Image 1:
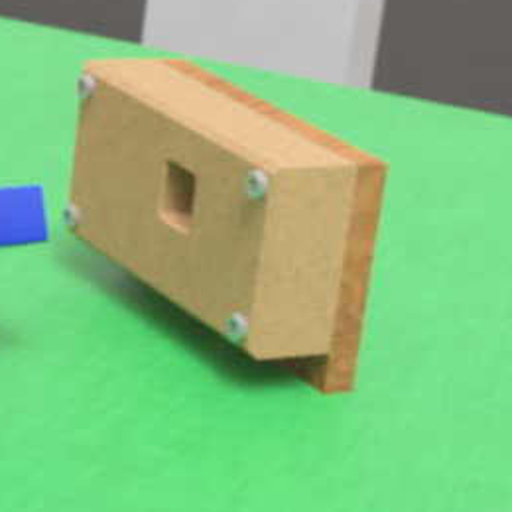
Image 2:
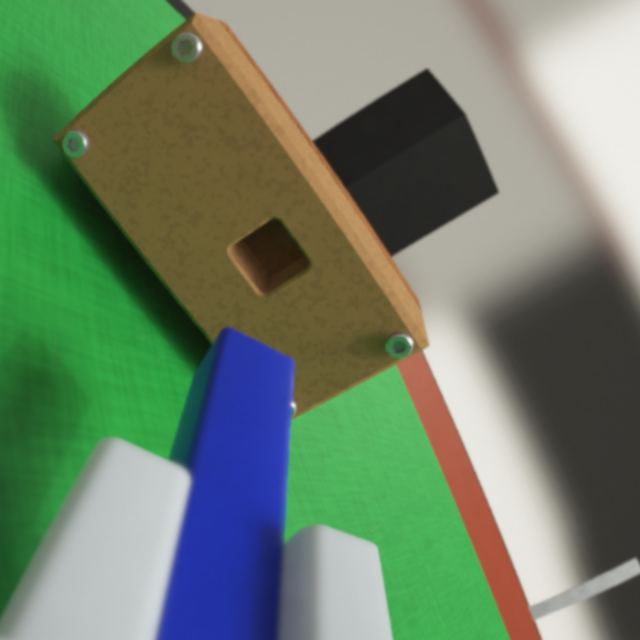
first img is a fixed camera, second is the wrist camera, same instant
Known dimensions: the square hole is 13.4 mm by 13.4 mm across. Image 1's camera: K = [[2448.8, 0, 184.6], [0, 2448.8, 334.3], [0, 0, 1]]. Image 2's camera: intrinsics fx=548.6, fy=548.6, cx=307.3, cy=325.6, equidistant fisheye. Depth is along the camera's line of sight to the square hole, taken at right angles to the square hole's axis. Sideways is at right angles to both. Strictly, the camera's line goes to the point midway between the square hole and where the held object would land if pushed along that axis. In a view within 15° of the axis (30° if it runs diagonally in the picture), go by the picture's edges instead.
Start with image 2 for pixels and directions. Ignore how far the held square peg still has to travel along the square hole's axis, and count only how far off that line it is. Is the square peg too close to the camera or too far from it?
Too far

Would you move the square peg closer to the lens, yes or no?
Yes

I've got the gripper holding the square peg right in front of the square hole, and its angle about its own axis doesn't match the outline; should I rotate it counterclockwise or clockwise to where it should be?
Rotate it 24° clockwise.

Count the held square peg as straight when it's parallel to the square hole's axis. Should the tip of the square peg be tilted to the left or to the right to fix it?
The tip should be tilted to the right.

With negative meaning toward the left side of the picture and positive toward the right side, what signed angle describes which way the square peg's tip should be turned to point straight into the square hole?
+5°

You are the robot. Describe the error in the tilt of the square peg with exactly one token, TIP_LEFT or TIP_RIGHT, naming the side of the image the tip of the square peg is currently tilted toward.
TIP_LEFT

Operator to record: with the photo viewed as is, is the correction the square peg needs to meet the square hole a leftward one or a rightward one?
Leftward

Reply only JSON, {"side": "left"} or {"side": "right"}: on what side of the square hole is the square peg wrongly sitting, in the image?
{"side": "right"}

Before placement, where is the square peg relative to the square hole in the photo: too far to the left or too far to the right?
It's too far to the right.

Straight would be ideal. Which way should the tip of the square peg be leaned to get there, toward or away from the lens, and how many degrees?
Away from the lens, 3°
